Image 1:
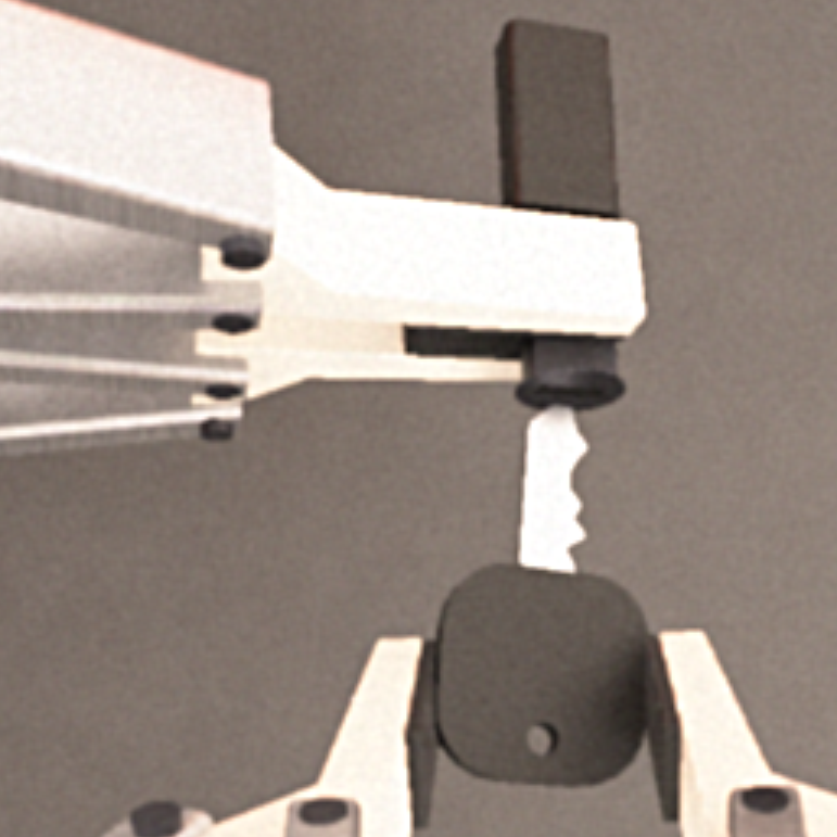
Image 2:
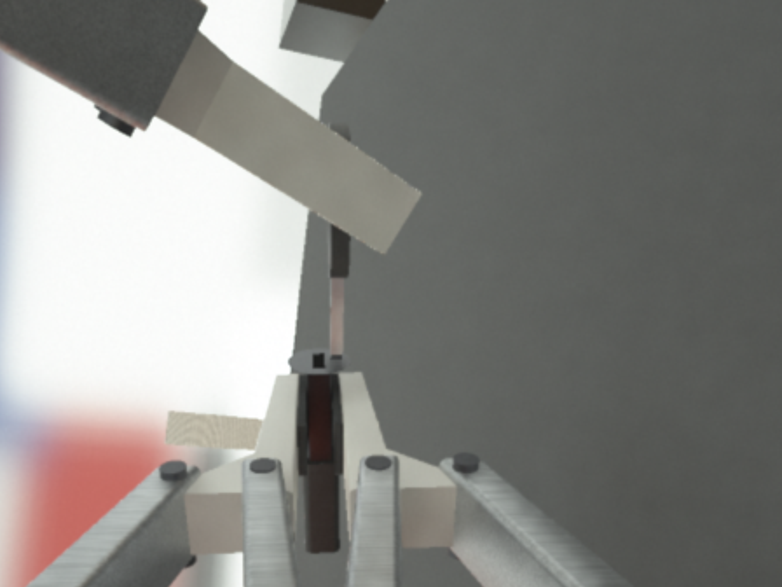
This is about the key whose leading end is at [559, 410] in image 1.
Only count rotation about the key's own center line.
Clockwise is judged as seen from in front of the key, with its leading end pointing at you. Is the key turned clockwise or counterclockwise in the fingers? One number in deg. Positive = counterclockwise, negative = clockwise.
17
